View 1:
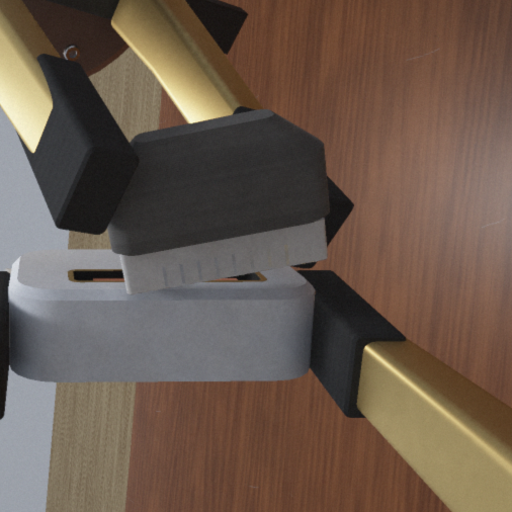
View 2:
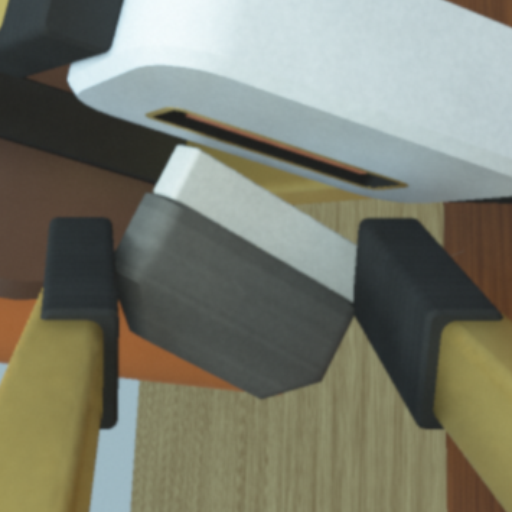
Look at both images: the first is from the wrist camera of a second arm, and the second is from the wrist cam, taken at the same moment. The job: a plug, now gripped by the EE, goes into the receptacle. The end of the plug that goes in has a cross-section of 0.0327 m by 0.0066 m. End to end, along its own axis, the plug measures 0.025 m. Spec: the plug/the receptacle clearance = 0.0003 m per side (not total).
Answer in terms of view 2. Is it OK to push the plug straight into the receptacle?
Not yet. Tilt the plug's rear end 15° right and 2° to the near side, pivoting on its leading end. Roll it 3° counterclockwise, as seen from its rear end. Move the plug 1 mm left and 14 mm to the near side. Then slide it straight in.

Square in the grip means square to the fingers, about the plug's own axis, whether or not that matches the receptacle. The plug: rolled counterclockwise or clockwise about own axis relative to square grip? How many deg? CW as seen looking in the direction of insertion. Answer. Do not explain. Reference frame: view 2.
23° clockwise
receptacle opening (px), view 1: [165, 275]
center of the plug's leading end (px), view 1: [223, 269]
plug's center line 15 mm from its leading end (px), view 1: [211, 185]
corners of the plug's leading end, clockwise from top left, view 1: [125, 279], [317, 243], [329, 259], [127, 296]
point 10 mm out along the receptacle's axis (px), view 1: [167, 221]
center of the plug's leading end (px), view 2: [279, 202]
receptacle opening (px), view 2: [279, 151]
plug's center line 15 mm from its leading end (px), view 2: [229, 300]
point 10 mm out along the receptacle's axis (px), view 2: [263, 228]
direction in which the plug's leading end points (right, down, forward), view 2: [0.47, -0.88, 0.08]
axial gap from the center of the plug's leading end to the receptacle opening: 4 mm
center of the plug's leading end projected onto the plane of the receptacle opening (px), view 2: [285, 174]
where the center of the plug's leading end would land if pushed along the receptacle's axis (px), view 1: [222, 292]

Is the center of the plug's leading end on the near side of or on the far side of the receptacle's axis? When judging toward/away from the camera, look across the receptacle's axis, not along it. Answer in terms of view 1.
near side

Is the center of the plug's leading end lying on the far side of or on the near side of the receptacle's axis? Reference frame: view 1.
near side

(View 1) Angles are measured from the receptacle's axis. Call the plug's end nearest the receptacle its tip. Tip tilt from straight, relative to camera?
12° away from the camera.
